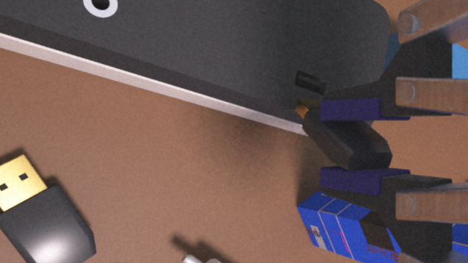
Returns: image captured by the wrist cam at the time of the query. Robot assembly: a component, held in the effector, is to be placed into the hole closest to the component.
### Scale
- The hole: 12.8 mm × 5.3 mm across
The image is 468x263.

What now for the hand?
Tilt the component's back end 25 degrees toward the top of the picture and 13 degrees to the far side, pivoting on its tip. Twist it 14 degrees clockwise, as seen from its back end. Move the component 7 mm toward the top of the picture and 3 mm to the far side. Then guide it straight in.
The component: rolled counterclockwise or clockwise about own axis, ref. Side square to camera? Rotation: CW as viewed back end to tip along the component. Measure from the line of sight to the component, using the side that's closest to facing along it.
counterclockwise
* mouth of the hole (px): (311, 83)
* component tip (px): (312, 105)
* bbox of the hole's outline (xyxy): [294, 69, 327, 96]
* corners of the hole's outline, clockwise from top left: (297, 69), (327, 81), (324, 96), (294, 84)
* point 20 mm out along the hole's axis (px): (349, 76)
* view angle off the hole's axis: 36 degrees
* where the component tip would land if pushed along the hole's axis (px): (306, 105)
